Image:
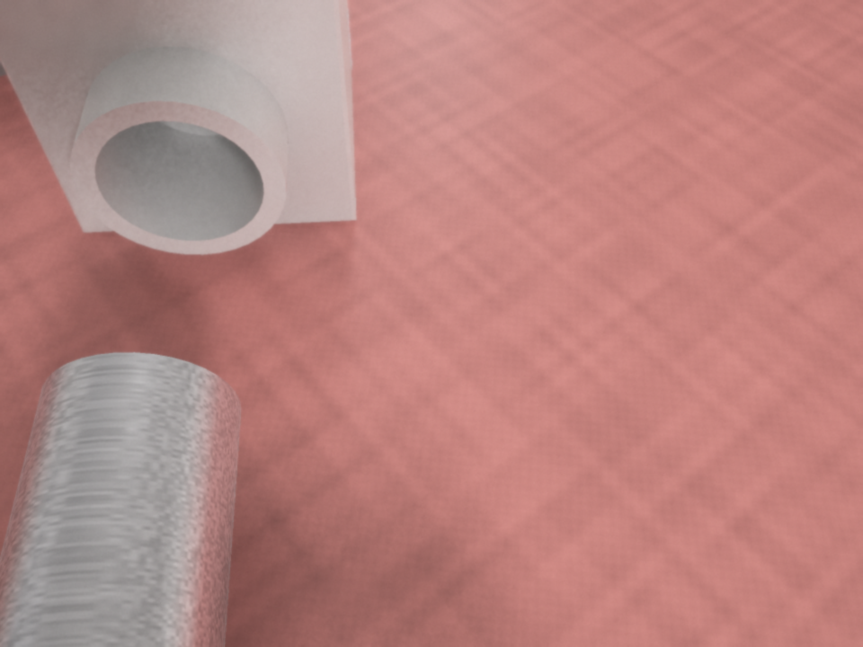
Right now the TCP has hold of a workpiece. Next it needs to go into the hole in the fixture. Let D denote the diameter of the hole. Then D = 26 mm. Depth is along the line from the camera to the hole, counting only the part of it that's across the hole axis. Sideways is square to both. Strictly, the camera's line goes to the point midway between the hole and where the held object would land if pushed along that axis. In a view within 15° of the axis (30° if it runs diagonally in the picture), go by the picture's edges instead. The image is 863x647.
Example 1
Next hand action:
It's lined up and straight, so guide it straight in.

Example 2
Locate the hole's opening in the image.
[181, 185]

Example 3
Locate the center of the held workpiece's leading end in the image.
[144, 406]

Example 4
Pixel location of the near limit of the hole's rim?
[191, 123]

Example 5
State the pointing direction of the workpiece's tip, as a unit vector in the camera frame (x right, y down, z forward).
[-0.08, -0.80, 0.59]

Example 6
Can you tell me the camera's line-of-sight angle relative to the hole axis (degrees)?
45 degrees

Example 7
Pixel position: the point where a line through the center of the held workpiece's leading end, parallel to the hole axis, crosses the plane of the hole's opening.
[178, 185]
